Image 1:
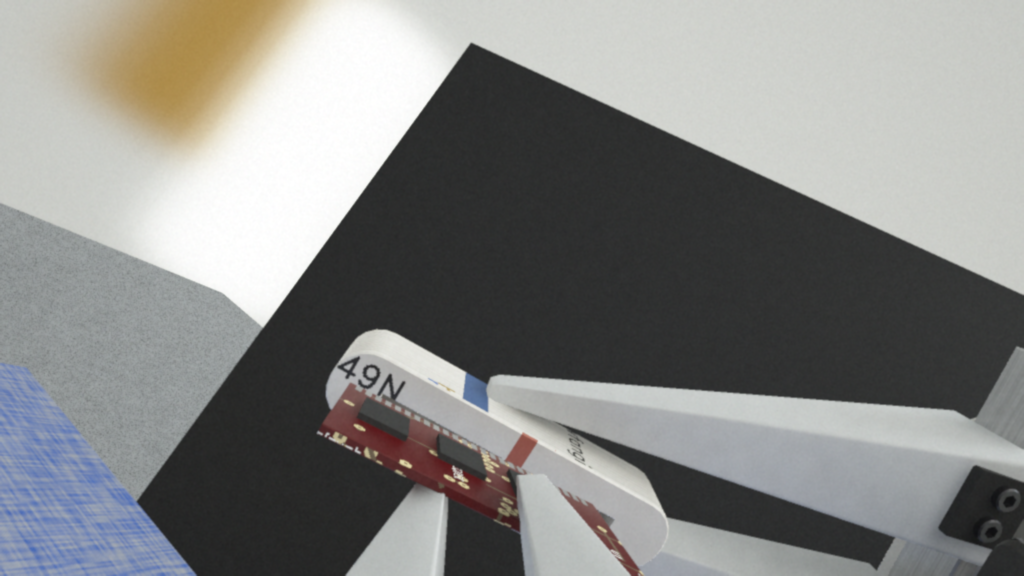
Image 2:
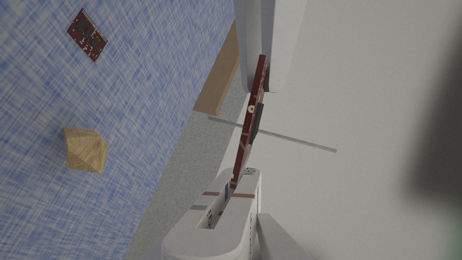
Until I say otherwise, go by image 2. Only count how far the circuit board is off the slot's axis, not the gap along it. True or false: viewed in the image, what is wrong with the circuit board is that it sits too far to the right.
True
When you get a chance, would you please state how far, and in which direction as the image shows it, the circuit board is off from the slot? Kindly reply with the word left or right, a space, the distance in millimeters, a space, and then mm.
right 5.0 mm
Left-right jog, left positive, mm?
5.0 mm
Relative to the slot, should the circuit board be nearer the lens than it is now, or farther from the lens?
Nearer
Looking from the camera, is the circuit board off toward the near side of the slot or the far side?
Far side
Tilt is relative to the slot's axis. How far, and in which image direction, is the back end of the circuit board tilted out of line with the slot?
12° to the right
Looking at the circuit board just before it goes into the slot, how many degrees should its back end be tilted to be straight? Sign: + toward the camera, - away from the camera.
-2°
